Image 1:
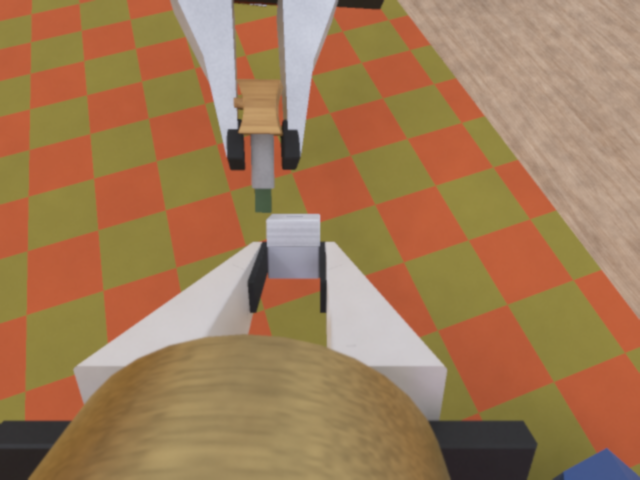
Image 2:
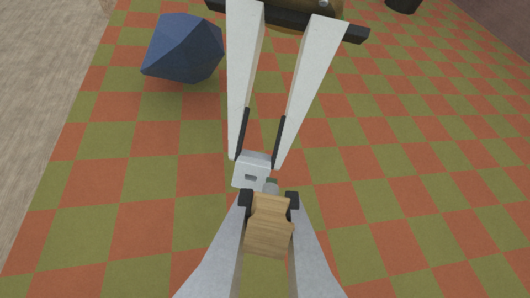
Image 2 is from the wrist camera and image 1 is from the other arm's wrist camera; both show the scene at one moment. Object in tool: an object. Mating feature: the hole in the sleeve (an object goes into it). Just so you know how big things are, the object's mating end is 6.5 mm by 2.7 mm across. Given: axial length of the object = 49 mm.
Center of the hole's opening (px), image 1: (294, 216)
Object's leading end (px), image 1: (263, 212)
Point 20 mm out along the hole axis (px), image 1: (293, 167)
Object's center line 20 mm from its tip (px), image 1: (262, 161)
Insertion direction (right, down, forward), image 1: [0.00, 0.98, 0.21]
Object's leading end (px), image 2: (271, 179)
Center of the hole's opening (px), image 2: (250, 177)
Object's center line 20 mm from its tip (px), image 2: (270, 197)
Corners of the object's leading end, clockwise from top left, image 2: (266, 176), (277, 178), (276, 182), (265, 180)
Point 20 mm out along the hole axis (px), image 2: (245, 195)
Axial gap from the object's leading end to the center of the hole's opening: 2.2 mm
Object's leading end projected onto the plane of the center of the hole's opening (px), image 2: (271, 178)
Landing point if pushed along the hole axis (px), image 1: (263, 217)

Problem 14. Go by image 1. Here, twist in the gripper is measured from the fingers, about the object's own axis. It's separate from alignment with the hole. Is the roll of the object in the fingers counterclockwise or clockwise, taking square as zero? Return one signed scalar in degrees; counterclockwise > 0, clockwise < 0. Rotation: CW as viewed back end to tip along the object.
-9

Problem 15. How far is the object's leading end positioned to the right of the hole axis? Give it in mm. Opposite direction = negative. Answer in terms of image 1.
-12.4

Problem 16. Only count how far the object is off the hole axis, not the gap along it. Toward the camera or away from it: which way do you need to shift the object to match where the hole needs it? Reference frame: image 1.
Away

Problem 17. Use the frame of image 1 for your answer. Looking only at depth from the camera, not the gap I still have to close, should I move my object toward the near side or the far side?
Toward the far side.

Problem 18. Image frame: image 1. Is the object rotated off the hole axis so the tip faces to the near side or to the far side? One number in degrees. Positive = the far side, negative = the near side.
0

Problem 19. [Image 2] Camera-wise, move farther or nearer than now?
Farther

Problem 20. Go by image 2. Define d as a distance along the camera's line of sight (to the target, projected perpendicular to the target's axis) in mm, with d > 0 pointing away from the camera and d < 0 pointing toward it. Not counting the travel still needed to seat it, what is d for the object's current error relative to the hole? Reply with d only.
-2.2
